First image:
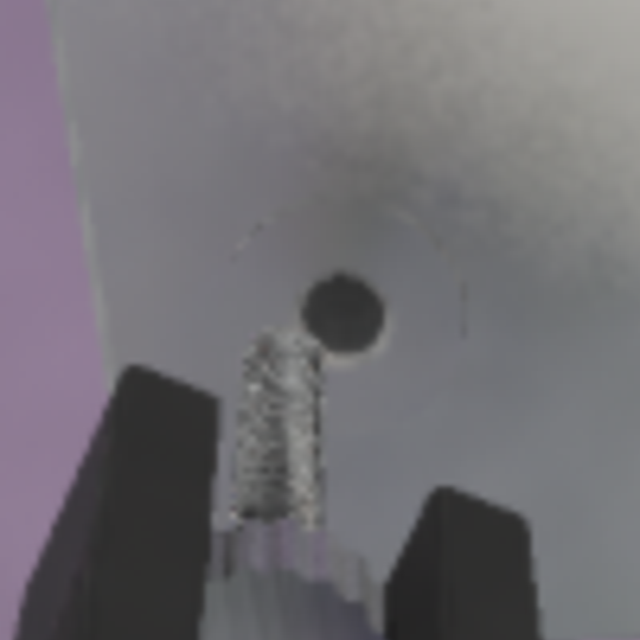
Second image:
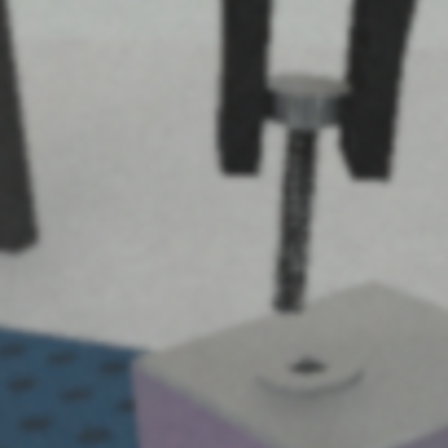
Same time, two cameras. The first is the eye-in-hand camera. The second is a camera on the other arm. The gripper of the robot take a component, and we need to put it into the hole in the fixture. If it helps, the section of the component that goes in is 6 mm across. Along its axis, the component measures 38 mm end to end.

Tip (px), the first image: (284, 360)
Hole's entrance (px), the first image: (342, 319)
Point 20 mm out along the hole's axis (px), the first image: (309, 428)
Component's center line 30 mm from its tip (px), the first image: (272, 596)
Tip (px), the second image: (287, 309)
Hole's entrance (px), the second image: (308, 364)
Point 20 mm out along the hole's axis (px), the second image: (302, 253)
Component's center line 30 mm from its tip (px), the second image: (302, 135)
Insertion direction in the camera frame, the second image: [0.08, 0.93, 0.36]
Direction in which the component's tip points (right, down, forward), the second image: [-0.06, 0.92, 0.40]
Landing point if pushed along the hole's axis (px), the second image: (291, 367)
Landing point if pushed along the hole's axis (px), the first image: (302, 306)
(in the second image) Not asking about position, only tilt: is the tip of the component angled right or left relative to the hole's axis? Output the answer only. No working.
Left
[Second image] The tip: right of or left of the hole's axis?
Left
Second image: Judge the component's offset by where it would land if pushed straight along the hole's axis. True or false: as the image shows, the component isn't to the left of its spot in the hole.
False
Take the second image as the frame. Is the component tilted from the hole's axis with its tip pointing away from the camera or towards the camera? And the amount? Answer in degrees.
Away, 2°
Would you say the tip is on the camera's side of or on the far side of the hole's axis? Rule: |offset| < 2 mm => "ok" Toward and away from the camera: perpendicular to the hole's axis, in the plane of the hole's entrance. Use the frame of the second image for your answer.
ok
